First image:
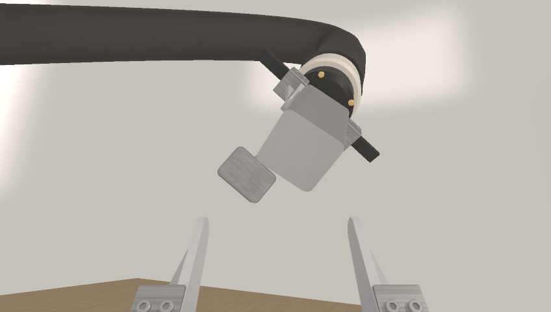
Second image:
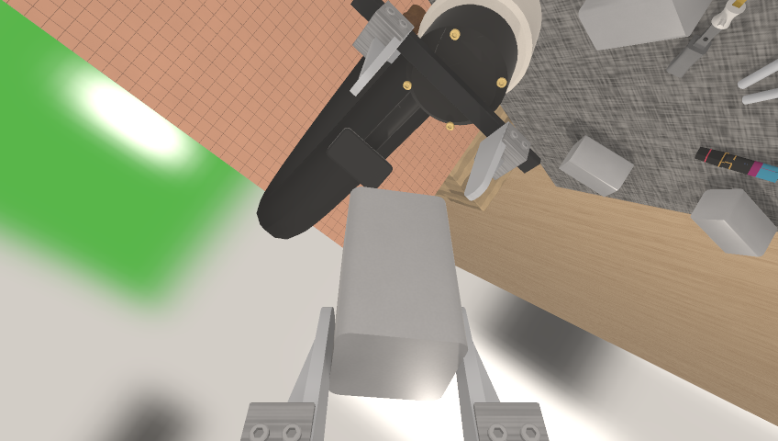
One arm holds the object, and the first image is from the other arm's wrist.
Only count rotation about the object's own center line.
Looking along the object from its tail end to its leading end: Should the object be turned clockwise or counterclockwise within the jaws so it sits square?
Counterclockwise

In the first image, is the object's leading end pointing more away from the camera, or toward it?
Toward

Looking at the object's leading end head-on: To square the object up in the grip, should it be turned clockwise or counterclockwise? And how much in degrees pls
Clockwise, 9°

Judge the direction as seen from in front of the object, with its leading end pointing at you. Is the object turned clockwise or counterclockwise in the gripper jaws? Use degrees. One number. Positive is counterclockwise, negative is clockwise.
9
